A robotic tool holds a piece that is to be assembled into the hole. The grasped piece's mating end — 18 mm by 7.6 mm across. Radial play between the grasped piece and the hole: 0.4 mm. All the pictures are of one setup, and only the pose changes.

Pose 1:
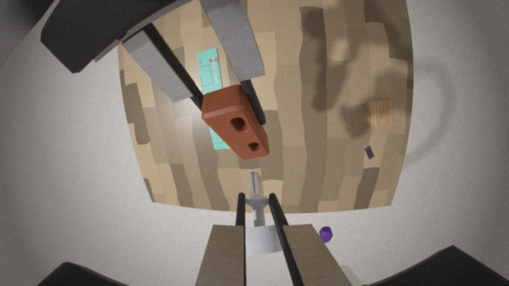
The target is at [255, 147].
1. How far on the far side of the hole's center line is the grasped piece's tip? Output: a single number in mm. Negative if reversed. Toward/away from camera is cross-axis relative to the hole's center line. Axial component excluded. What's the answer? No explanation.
-2.5
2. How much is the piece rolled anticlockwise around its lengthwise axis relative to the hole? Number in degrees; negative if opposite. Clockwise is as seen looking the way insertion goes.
+1
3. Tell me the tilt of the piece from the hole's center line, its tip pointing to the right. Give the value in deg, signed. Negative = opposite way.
0
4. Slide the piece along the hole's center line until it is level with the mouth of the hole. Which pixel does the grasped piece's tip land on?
[252, 146]
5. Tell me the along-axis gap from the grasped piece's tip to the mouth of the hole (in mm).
24.4 mm

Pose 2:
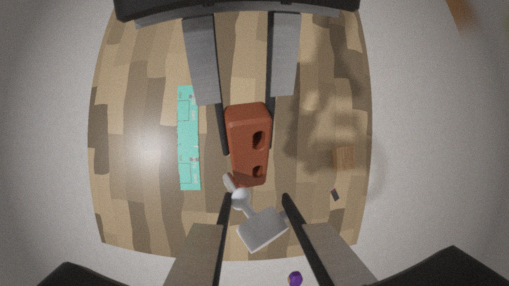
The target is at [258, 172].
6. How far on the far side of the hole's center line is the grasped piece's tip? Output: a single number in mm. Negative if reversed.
-6.1
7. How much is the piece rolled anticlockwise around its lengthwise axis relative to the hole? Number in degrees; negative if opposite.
0
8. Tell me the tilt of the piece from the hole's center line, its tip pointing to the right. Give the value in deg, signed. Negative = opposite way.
-21
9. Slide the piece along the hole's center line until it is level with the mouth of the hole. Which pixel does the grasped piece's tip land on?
[226, 174]
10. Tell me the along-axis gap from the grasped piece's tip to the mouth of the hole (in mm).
3.5 mm
